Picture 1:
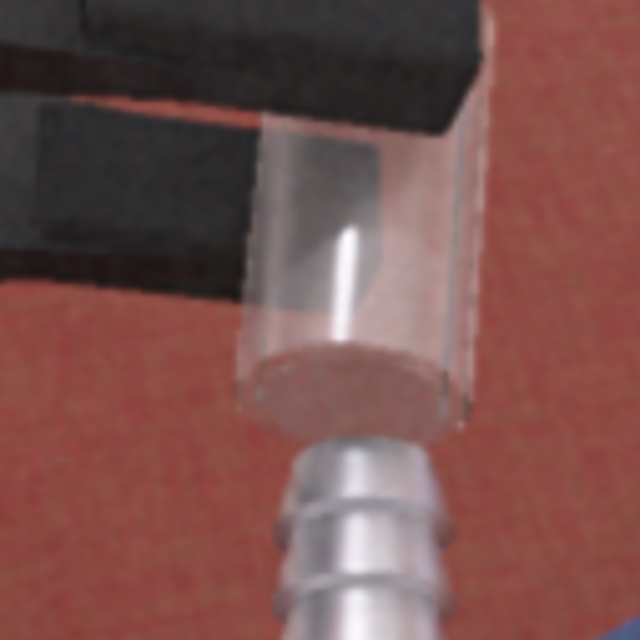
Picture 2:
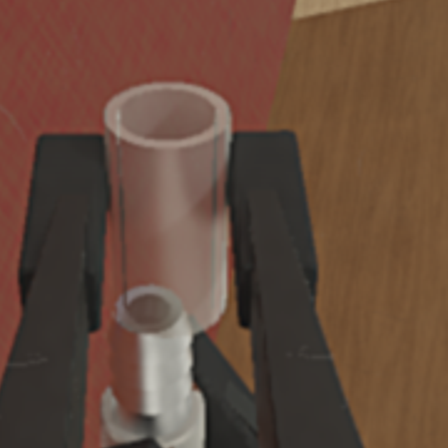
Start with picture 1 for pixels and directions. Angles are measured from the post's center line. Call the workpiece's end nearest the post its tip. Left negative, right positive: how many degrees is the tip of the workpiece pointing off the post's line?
-4°
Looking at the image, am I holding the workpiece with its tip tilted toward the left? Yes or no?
Yes
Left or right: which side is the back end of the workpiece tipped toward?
Right
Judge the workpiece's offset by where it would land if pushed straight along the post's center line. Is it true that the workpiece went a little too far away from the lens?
No
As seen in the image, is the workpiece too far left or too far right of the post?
Too far left
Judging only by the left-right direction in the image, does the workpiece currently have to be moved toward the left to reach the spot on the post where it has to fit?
No
